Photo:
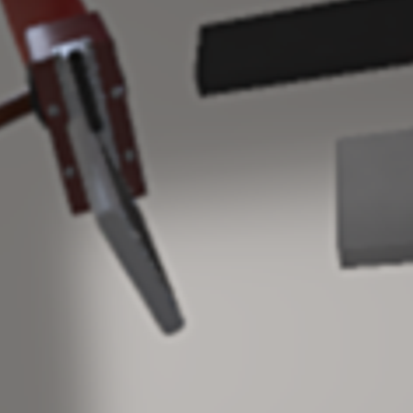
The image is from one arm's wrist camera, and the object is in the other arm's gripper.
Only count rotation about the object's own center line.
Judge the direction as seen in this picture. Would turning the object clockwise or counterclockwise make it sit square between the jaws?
Clockwise
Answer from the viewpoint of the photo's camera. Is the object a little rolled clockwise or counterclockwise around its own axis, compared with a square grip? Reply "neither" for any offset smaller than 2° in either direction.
Counterclockwise
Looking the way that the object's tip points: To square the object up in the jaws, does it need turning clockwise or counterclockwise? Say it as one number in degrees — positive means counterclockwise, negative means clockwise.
15
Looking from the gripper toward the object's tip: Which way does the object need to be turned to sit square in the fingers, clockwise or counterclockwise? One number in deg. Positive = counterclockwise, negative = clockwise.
15
